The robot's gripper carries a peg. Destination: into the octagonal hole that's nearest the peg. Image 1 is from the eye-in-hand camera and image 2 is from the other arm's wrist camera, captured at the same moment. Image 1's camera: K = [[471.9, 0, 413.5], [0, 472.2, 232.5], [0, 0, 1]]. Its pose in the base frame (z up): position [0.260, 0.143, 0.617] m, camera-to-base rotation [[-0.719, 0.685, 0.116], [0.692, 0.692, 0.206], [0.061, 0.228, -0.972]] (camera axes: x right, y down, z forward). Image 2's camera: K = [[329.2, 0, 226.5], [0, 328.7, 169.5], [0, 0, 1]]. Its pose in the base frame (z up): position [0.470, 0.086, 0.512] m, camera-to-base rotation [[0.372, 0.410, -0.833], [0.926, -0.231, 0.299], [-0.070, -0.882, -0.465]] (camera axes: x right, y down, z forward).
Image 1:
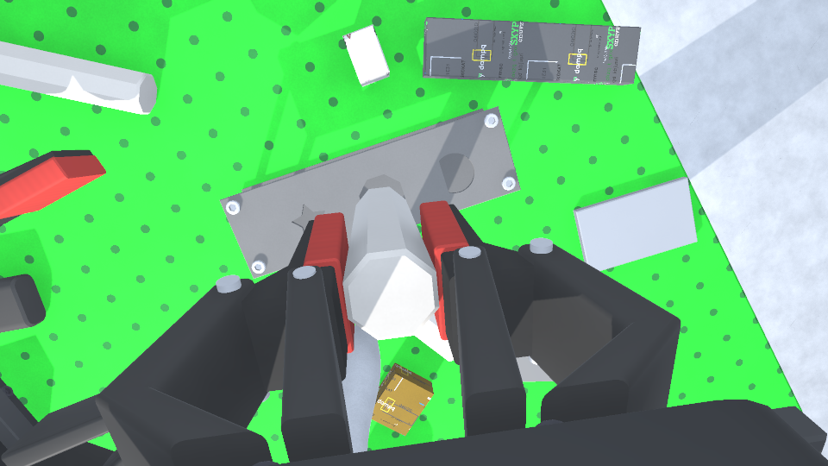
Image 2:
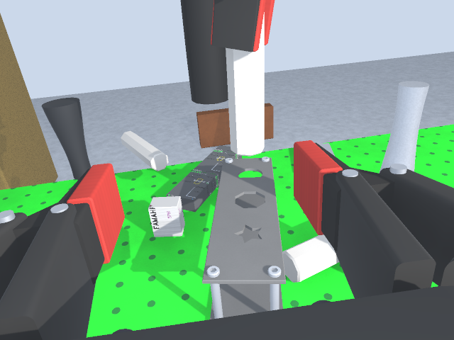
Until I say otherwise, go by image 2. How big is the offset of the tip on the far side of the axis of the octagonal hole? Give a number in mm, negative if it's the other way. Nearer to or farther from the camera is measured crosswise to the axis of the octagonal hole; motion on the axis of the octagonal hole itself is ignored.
0

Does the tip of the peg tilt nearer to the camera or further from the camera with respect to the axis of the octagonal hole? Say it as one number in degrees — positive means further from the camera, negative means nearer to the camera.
-1
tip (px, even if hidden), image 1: [382, 211]
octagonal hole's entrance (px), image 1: [382, 197]
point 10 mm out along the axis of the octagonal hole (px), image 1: [382, 200]
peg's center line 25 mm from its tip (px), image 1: [383, 224]
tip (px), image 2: [247, 150]
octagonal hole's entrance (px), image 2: [249, 199]
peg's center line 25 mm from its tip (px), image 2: [246, 113]
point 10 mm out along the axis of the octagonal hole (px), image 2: [249, 187]
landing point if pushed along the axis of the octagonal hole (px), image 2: [249, 199]
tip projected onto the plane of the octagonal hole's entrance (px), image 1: [382, 197]

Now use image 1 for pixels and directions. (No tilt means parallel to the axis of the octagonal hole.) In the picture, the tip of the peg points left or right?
left
